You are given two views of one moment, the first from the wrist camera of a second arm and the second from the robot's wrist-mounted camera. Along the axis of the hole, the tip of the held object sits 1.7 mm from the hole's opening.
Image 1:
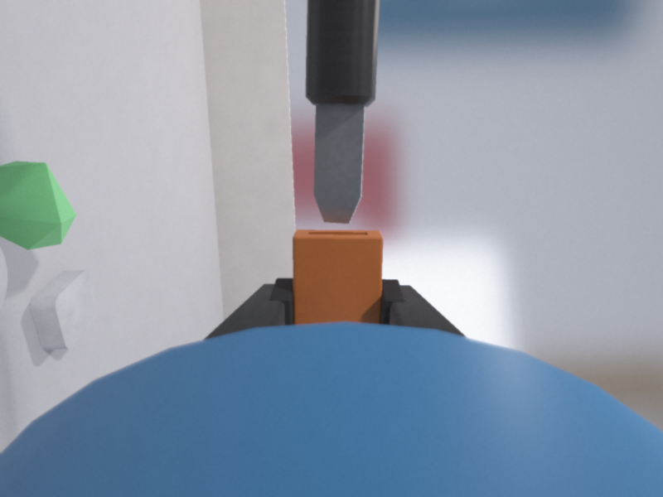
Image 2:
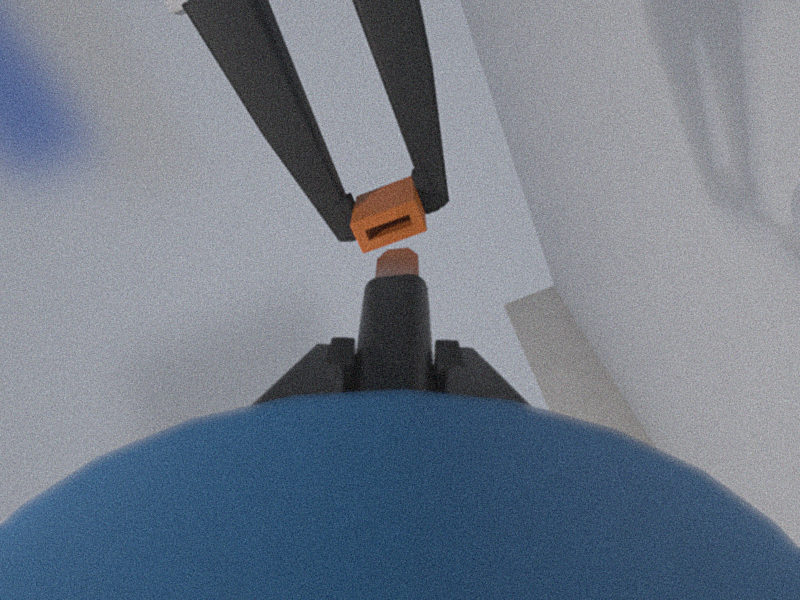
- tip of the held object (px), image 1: (336, 222)
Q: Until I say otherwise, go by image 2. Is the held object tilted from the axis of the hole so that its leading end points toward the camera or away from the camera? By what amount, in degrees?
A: toward, 1.7 degrees
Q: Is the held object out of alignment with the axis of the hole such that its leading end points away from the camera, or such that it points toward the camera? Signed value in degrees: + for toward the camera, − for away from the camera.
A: 1.7
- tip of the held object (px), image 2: (398, 249)
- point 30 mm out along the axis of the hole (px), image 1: (339, 122)
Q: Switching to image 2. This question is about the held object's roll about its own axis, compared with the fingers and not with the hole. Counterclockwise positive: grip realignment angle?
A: -8.3°
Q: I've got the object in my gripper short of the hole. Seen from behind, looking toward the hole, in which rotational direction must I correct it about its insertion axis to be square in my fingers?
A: Clockwise
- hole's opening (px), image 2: (388, 227)
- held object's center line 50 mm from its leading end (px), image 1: (342, 43)
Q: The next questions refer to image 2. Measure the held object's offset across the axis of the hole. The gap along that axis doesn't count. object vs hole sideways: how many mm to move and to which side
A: 3.3 mm, left
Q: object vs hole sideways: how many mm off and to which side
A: 3.3 mm, right
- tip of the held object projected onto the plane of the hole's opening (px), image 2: (398, 247)
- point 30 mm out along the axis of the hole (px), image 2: (387, 262)
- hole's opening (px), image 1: (337, 233)
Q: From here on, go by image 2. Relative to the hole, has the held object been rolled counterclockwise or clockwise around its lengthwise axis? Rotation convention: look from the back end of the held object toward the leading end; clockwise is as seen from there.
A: clockwise
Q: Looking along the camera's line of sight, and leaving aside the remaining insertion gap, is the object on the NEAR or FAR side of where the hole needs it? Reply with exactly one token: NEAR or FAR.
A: FAR
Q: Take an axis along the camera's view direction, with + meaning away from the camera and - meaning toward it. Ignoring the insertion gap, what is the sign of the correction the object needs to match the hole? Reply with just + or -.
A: -
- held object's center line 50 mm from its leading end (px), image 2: (395, 322)
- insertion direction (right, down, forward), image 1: [-0.01, 0.98, 0.21]
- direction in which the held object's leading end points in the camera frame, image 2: [0.01, -0.48, 0.88]
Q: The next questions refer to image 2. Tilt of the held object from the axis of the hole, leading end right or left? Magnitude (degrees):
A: right, 0.7 degrees
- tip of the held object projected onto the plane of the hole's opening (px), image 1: (336, 228)
